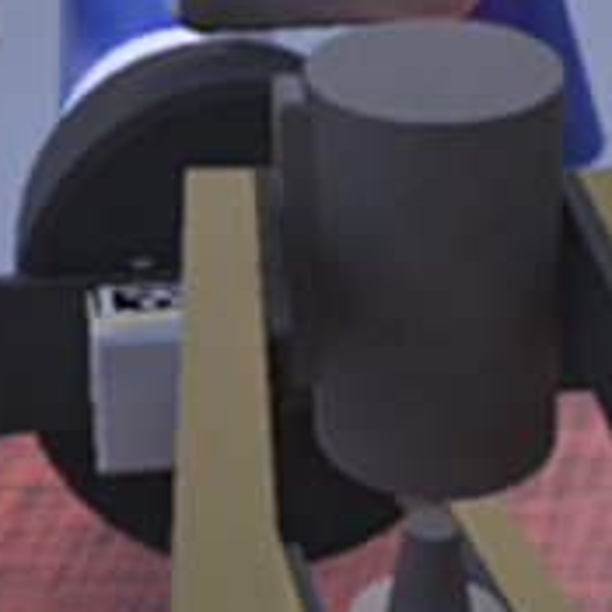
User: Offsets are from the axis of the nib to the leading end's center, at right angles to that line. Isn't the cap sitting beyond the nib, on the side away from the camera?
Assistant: No
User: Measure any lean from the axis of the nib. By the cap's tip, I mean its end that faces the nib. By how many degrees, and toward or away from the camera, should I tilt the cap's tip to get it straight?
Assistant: 5 degrees, toward the camera.
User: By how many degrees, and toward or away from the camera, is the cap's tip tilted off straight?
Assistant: 5 degrees, away from the camera.
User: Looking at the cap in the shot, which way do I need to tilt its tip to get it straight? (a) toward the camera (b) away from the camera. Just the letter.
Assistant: a
